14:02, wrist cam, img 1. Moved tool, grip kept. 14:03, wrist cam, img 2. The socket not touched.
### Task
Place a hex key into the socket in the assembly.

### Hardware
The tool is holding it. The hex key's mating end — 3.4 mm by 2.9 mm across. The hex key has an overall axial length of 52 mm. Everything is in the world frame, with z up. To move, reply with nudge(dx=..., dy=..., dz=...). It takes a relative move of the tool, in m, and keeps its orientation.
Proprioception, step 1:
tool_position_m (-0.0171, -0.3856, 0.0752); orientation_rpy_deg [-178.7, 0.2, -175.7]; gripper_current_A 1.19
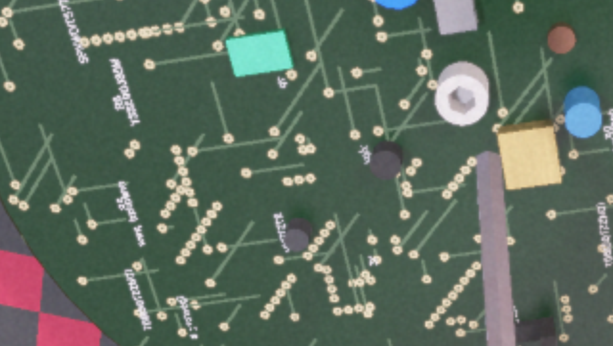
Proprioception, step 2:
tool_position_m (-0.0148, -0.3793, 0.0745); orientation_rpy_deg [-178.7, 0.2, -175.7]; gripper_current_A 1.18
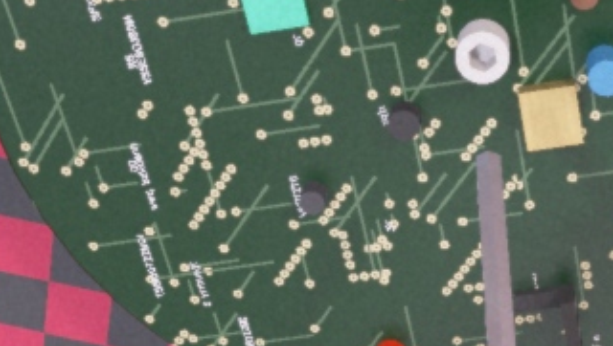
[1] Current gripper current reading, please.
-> 1.18 A
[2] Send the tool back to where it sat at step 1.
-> nudge(dx=-0.0023, dy=-0.0063, dz=0.0007)
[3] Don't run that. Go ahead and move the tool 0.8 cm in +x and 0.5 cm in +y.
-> nudge(dx=0.0080, dy=0.0050, dz=0.0000)
